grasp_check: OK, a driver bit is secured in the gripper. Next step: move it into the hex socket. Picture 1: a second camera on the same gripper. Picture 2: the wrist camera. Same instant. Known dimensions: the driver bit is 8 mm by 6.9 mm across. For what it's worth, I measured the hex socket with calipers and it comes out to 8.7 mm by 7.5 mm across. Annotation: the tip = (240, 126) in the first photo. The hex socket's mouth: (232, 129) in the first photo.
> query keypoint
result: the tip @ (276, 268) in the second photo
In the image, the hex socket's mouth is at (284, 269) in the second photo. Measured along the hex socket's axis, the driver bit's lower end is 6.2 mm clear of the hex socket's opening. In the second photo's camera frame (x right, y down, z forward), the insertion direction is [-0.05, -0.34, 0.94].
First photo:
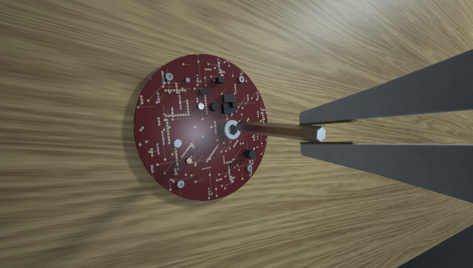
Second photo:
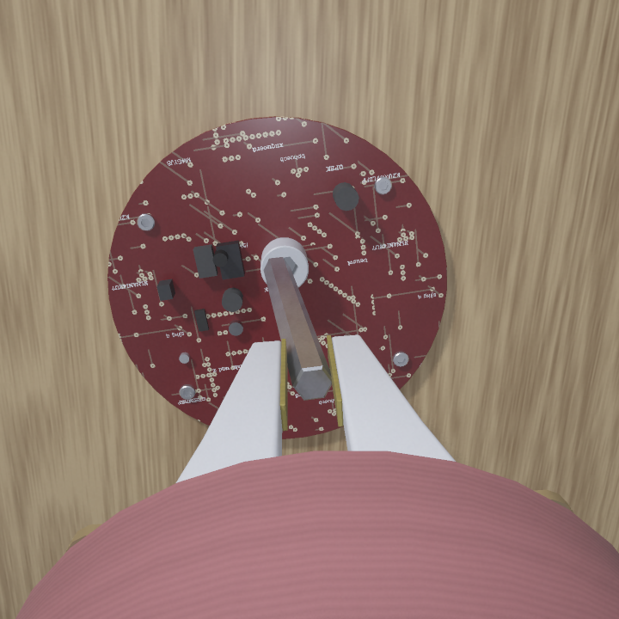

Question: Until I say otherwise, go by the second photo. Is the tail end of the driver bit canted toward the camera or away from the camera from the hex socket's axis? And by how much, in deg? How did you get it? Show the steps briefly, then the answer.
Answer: If it were straight, the driver bit would be seen about 17° from end-on
It's seen about 19° from end-on
Its tail end leans 19 - 17 = 2° away from the camera, so its tip points toward the camera
=> away, 2°
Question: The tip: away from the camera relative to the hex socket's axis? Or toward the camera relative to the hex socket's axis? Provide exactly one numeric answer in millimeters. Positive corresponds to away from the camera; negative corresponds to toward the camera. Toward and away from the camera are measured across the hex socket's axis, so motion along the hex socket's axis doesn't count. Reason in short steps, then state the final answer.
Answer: The second photo: tip at (276, 268), hex socket at (284, 269)
The first photo: tip at (240, 126), hex socket at (232, 129)
Let g be the gap along the axis, d the offset away from the second photo's camera, and s the offset to the right in the second photo
s ≈ -2.4 mm
In the second photo it looks -0.4 mm out along the axis: 0.29 g + 0.96 d + 0.02 s = -0.4
In the first photo it looks 5.4 mm out along the axis: 0.53 g - 0.84 d - 0.07 s = 5.4
Solving: g = 6.3 mm, d = -2.3 mm
=> -2.3
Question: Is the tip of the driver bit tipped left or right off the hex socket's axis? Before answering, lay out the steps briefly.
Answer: Tip at (276, 268)
50 mm back along its center line: (299, 338)
If it were straight, that would be at (277, 334)
The difference has a component of 21.5 px right
At about 4.58 px/mm, that's 21.5 / 4.58 = 4.7 mm
Its tail end leans asin(4.7 / 50) = 5° that way, so its tip points left
=> left
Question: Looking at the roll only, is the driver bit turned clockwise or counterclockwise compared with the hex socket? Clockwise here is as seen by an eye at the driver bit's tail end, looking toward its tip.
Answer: clockwise
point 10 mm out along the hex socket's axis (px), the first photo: (240, 129)
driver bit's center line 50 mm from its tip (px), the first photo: (289, 131)
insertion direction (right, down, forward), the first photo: [-0.55, 0.01, 0.84]
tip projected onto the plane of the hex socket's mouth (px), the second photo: (276, 262)
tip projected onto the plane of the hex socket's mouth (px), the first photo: (235, 126)
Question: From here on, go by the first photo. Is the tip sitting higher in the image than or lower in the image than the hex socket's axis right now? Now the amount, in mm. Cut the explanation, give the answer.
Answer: higher, 2.2 mm
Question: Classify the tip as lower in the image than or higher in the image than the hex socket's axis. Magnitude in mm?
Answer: higher, 2.2 mm
